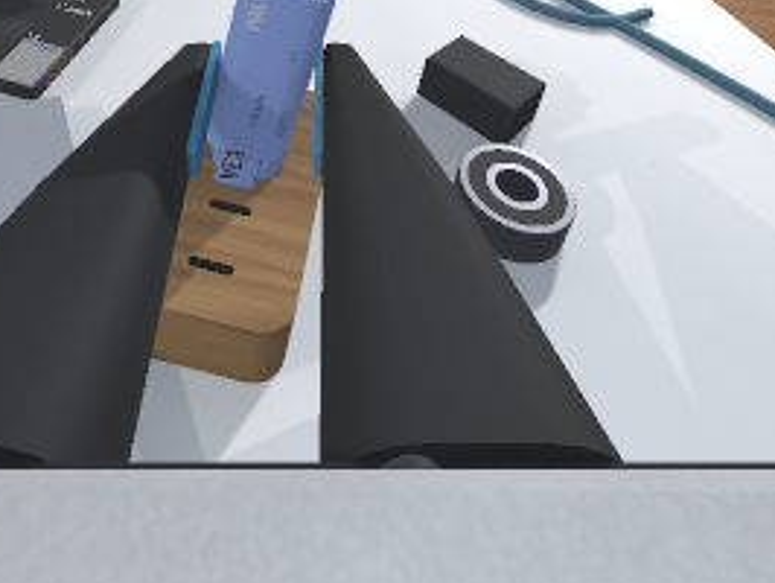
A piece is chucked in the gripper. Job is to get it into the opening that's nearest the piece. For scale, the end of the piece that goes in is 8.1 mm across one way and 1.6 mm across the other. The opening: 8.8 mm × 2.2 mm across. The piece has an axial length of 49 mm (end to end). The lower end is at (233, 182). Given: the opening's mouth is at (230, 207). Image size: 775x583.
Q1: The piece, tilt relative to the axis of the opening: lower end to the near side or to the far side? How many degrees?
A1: Far side, 5 deg
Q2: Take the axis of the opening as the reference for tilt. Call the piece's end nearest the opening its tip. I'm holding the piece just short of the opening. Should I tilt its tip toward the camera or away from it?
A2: Toward the camera.
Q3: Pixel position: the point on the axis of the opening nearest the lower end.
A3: (236, 175)
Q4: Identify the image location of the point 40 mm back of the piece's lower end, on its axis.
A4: (279, 23)
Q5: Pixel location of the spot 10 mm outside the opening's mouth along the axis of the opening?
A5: (237, 169)
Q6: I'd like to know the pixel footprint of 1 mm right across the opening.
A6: 5.0
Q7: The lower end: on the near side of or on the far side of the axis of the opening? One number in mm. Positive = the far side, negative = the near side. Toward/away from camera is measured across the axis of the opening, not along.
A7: -1.9
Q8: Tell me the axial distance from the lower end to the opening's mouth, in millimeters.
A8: 8.7 mm
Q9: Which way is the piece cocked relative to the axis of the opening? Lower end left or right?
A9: Left
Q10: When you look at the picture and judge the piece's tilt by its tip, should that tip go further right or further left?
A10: The tip should go further right.
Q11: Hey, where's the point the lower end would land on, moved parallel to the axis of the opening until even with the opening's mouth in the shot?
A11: (228, 215)
